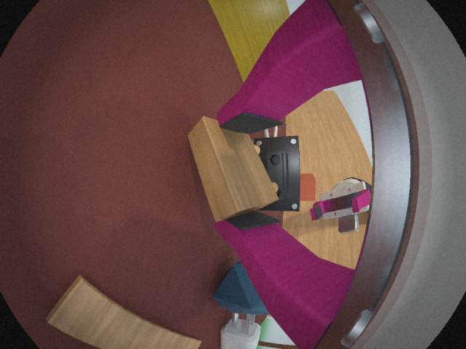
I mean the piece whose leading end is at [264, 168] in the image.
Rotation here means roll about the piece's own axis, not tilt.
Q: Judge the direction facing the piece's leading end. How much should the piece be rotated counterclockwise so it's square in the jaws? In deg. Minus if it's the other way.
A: 30
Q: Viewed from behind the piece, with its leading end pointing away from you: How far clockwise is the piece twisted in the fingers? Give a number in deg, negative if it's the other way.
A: -30
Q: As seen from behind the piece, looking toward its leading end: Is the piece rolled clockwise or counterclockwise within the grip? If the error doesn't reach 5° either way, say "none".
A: Counterclockwise
